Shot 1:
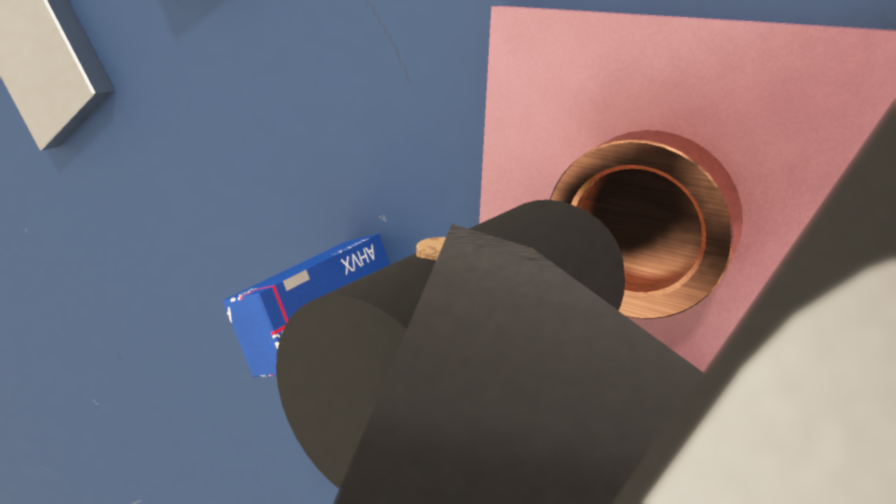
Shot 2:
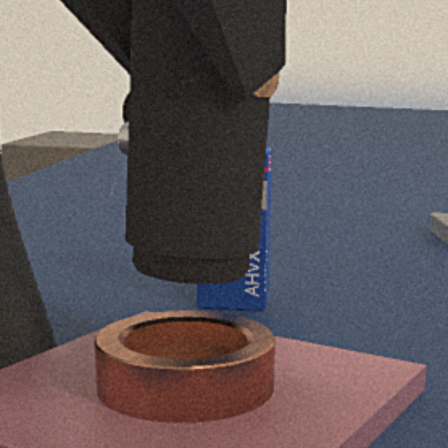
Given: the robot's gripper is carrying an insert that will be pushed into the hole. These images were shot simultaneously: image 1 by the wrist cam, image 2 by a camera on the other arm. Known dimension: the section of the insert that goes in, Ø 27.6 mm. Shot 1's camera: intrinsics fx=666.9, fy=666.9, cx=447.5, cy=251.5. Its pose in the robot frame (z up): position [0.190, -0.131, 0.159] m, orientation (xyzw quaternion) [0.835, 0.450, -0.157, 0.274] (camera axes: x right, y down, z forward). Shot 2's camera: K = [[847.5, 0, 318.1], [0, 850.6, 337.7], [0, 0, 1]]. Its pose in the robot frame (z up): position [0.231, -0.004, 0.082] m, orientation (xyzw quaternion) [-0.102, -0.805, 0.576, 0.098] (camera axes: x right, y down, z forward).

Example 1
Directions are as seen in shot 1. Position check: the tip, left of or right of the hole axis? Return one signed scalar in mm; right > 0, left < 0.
-10.8

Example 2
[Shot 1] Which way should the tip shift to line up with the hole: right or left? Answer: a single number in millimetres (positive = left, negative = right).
-10.8

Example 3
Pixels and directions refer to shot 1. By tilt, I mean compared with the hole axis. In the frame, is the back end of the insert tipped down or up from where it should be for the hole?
up

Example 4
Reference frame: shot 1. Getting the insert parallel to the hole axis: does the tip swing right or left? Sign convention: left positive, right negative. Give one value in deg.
2

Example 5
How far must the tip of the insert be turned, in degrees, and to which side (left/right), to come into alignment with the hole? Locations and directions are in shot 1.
2 degrees, left

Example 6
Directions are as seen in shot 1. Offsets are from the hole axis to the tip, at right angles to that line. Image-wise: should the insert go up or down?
Up
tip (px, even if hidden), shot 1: [563, 264]
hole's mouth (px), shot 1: [632, 233]
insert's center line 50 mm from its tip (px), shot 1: [435, 354]
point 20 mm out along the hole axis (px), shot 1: [603, 263]
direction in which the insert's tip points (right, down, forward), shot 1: [0.54, -0.26, 0.80]
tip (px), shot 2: [191, 269]
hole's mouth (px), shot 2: [186, 336]
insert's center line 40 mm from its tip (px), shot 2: [200, 96]
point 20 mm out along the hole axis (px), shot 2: [185, 251]
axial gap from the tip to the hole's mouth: 12.7 mm
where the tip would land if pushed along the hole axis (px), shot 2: [191, 320]
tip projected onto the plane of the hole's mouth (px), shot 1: [584, 246]
